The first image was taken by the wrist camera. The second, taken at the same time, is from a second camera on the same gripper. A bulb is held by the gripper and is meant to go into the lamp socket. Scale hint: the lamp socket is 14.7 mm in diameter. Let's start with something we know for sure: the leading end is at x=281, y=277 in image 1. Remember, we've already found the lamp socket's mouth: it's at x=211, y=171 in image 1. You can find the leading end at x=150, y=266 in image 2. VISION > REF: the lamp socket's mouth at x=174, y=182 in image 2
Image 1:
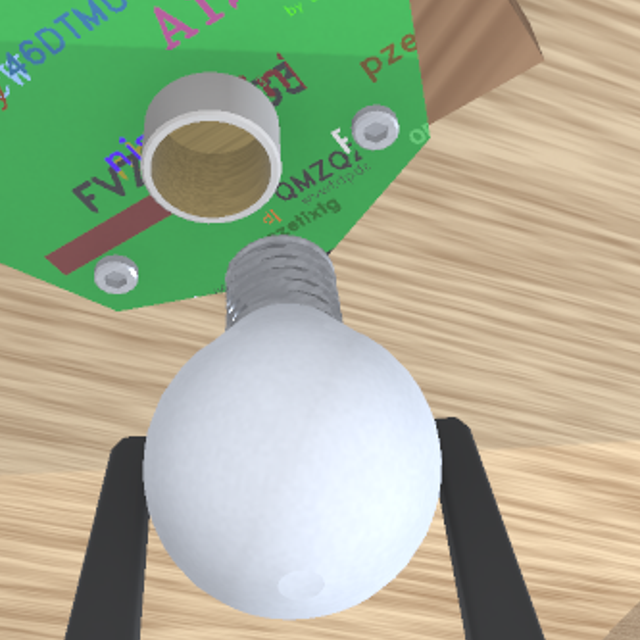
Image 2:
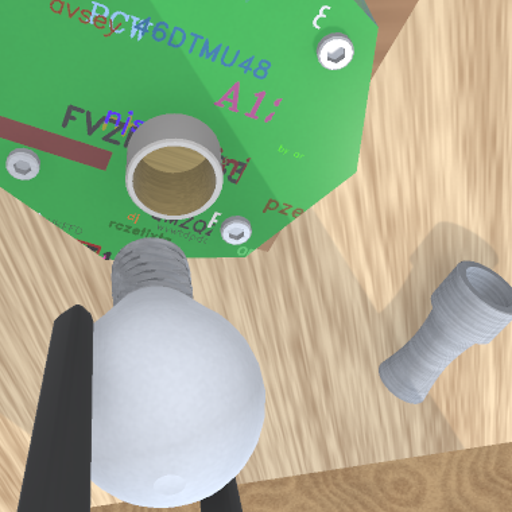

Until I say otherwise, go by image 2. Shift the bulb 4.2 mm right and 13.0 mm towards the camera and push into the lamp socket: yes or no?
No. Tilt the bulb's rear end 4° left and 2° away from the camera, pivoting on its leading end. Then make that move, and push it straight in.
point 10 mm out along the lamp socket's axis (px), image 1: x=210, y=222
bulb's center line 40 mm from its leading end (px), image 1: x=297, y=528
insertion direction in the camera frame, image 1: [-0.08, -0.66, 0.75]
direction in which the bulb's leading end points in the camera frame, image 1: [-0.09, -0.59, 0.80]
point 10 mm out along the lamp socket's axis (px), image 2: x=174, y=216
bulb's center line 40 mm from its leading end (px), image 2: x=166, y=445
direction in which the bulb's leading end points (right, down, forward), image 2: [-0.09, -0.60, 0.79]
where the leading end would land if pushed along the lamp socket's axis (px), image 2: x=150, y=240
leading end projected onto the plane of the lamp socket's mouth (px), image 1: x=279, y=238
